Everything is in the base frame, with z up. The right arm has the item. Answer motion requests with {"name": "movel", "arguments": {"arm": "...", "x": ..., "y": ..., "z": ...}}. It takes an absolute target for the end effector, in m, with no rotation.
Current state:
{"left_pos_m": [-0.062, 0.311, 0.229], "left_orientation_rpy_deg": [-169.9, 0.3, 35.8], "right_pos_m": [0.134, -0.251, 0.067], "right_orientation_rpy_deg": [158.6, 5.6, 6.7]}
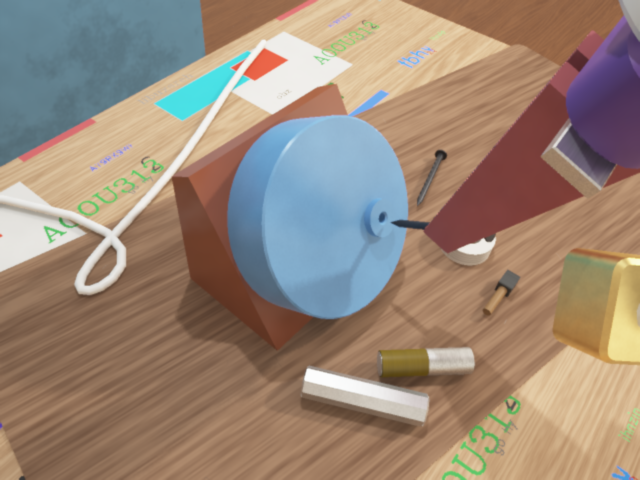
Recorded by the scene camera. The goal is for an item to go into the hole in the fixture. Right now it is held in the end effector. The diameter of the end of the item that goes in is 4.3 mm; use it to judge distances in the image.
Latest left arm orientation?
[-169.9, 0.3, 35.8]
